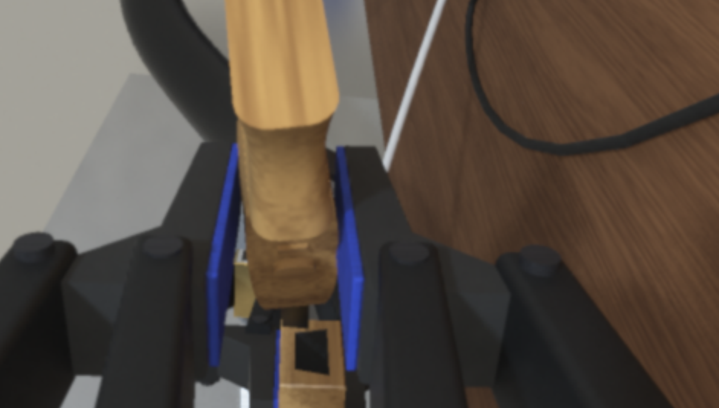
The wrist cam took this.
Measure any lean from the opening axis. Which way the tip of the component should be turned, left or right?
It should be turned to the left.
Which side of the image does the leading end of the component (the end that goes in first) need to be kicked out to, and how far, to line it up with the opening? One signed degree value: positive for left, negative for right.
1.5°
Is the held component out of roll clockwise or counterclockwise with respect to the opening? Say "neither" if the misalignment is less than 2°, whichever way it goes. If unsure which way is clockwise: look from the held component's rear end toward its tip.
counterclockwise
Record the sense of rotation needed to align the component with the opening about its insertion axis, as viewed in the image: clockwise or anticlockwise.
clockwise
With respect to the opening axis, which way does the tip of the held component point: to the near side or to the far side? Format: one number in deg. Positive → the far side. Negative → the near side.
29.1
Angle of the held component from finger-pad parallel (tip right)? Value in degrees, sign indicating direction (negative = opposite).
2.4
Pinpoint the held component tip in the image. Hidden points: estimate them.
[292, 303]
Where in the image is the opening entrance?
[311, 350]
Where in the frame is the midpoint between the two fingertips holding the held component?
[287, 181]
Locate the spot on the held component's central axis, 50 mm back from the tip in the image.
[285, 177]
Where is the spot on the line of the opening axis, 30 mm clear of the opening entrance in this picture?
[317, 236]
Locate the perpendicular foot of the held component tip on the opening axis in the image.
[313, 304]
